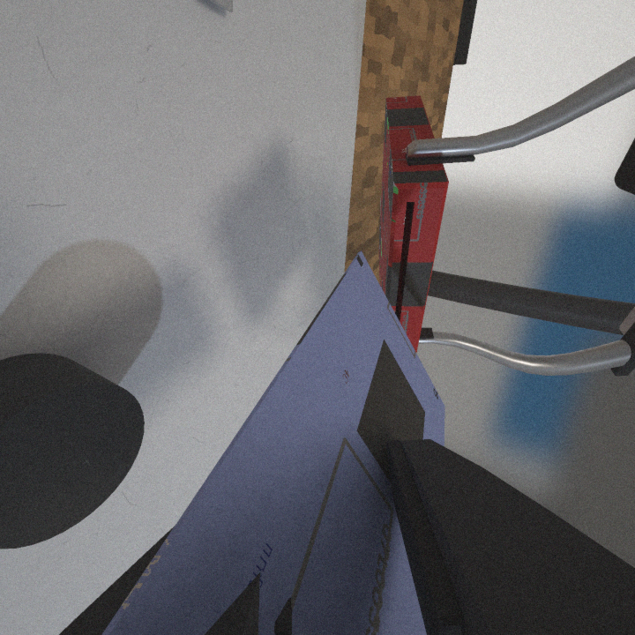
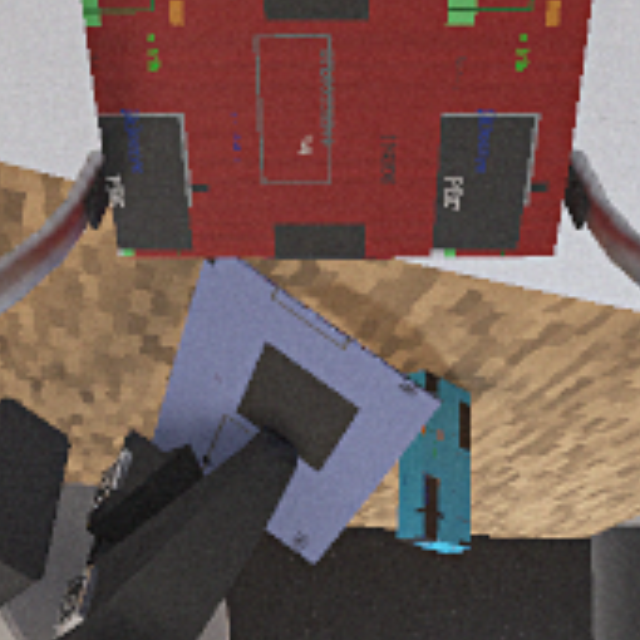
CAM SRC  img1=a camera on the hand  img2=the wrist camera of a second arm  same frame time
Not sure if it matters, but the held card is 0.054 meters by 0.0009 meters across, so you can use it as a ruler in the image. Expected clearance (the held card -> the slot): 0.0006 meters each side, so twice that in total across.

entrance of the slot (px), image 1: [401, 282]
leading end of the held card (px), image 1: [404, 334]
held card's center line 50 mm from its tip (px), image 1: [373, 489]
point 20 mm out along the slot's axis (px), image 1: [405, 328]
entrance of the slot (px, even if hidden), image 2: [312, 231]
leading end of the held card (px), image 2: [323, 319]
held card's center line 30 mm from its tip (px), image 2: [284, 399]
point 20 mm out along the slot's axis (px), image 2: [314, 317]
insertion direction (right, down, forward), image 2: [0.00, -0.87, -0.49]
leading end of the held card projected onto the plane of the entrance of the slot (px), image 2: [322, 230]
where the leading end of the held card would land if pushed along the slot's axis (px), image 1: [400, 286]

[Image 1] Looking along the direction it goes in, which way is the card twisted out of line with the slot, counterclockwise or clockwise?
It's twisted 31° counterclockwise out of line.

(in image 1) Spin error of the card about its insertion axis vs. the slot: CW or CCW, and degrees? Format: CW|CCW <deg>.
CCW 31

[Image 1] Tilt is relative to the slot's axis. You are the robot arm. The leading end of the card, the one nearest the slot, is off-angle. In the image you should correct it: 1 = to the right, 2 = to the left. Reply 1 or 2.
2

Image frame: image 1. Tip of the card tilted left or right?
Right

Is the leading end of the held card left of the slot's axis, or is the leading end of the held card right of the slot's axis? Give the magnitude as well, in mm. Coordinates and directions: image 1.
left, 0.4 mm

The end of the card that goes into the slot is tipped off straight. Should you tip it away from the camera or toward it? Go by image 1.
toward

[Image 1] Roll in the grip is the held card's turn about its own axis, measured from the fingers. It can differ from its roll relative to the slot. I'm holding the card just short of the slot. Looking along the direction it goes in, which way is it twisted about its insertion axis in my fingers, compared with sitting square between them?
Counterclockwise

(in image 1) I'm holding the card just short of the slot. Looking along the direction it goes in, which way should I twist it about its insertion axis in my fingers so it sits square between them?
Clockwise

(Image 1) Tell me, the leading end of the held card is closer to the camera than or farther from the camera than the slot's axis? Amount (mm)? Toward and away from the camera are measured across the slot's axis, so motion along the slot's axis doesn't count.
farther, 1.7 mm

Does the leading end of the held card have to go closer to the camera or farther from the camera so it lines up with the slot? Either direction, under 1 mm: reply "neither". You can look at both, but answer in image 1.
closer
